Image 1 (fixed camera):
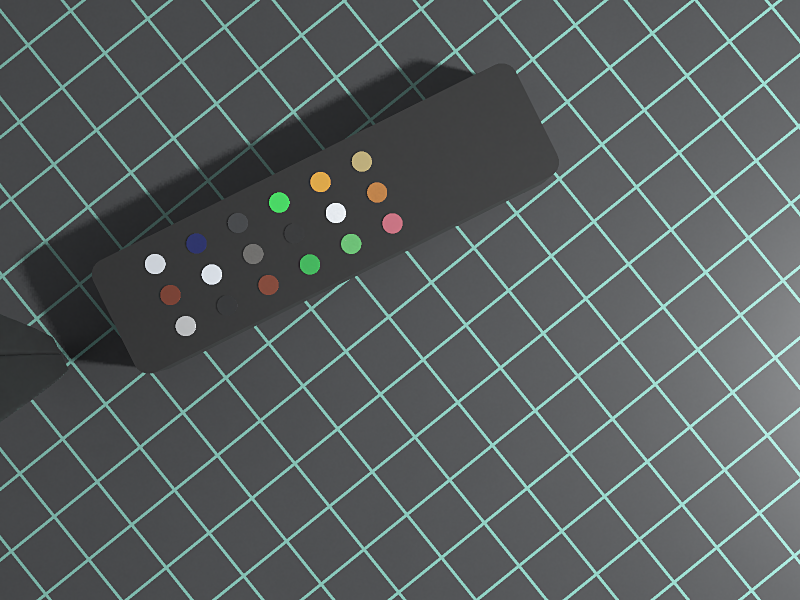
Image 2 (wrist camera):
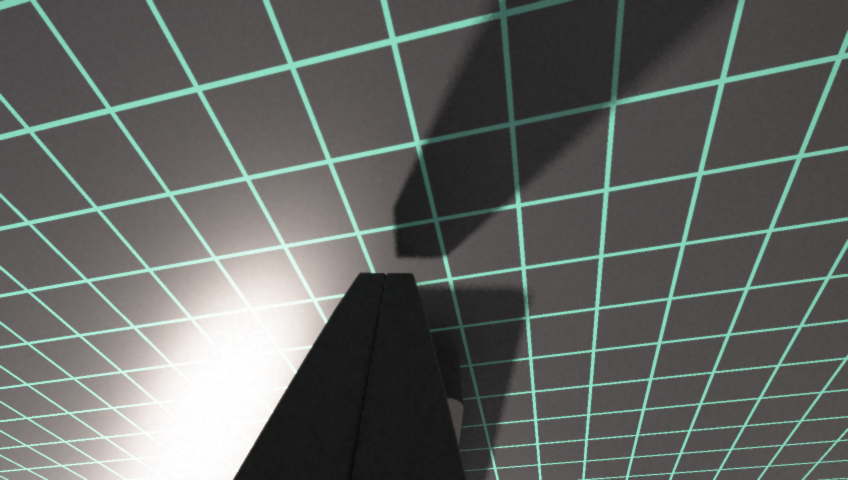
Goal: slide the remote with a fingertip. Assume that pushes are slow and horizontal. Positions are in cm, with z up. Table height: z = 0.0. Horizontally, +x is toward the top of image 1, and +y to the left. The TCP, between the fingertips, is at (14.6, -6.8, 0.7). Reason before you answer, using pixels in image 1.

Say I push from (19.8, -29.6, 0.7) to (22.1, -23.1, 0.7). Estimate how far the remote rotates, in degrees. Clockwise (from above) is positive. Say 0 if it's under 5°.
Center of mass: (327, 221)
Path: (675, 219) to (495, 155)
Looking along the push, its line passes 4.3 cm right of the center of mass.
Pushing on the right turns it counterclockwise.
Answer: -14
